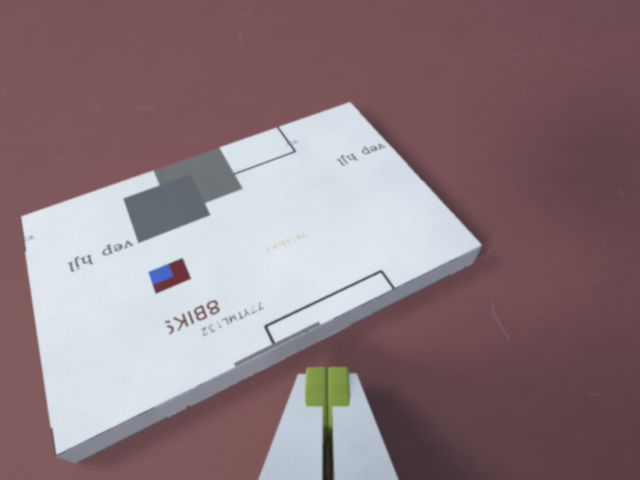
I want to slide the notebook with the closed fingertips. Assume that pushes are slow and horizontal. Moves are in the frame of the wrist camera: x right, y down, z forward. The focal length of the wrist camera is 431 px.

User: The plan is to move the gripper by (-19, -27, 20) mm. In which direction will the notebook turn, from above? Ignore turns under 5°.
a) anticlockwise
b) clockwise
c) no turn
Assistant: c
